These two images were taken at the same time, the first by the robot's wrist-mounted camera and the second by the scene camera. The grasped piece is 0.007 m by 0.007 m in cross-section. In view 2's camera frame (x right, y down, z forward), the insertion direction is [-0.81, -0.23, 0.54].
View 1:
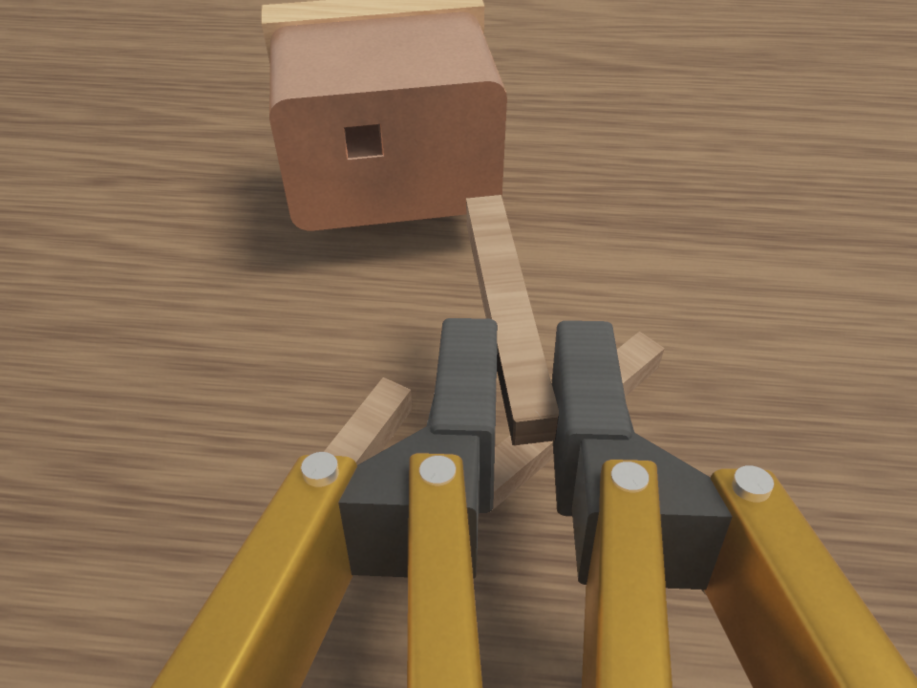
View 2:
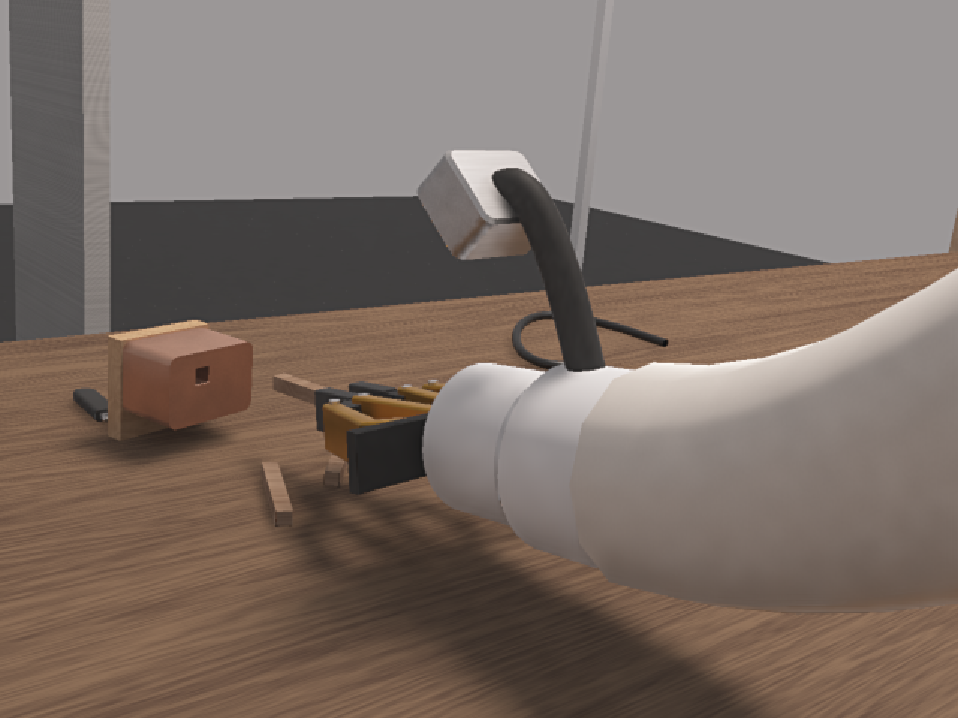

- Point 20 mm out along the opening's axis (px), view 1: [371, 196]
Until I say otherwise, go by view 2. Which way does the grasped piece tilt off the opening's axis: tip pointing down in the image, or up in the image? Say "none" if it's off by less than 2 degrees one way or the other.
none
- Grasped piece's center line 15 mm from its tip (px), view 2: [300, 389]
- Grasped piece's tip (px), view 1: [483, 209]
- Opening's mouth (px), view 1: [363, 142]
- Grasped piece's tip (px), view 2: [278, 381]
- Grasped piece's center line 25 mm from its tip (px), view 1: [503, 295]
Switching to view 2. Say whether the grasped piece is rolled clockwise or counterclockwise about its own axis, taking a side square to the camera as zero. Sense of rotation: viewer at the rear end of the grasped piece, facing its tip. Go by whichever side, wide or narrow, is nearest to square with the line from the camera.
Counterclockwise
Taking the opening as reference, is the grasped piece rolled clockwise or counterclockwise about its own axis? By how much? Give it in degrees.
1 degree counterclockwise
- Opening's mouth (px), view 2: [202, 375]
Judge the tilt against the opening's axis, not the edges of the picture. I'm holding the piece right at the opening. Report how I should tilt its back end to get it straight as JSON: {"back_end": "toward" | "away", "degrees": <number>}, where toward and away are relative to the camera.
{"back_end": "away", "degrees": 2}
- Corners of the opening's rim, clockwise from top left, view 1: [343, 128], [380, 124], [383, 155], [348, 158]
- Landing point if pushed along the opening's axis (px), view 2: [237, 367]
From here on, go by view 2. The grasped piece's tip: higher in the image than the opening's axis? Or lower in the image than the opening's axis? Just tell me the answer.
Higher
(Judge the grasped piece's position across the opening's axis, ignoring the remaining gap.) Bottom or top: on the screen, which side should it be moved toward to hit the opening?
bottom
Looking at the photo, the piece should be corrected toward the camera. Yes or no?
Yes
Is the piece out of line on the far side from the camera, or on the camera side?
On the far side from the camera, 20 mm.
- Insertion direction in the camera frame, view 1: [-0.15, -0.74, 0.65]
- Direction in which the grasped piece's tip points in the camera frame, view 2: [-0.79, -0.24, 0.57]
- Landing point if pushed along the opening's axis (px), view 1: [461, 133]
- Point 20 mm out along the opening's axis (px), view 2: [231, 385]
